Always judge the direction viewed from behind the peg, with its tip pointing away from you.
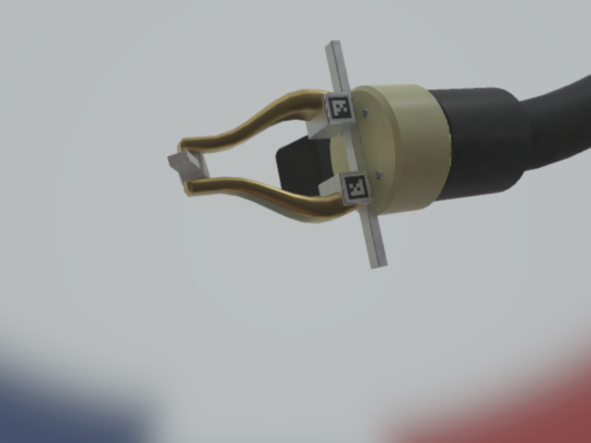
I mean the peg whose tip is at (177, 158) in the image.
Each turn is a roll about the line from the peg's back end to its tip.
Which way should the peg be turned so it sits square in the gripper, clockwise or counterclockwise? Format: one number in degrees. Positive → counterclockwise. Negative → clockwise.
+7.2
